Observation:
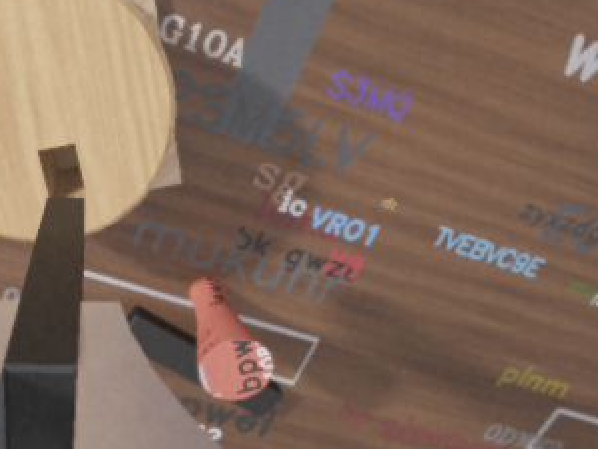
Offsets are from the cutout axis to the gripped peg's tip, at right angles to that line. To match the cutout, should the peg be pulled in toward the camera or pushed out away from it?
Pulled in
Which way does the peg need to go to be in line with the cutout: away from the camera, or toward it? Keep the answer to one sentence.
It needs to go toward the camera.
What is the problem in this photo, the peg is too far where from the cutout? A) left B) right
B
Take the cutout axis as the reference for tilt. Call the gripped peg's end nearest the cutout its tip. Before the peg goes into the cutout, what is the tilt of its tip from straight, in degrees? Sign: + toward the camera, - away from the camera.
-3°
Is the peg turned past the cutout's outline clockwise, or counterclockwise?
clockwise
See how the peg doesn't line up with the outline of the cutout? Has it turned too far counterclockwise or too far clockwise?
clockwise
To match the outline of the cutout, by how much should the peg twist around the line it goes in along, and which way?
Anticlockwise, 13°.
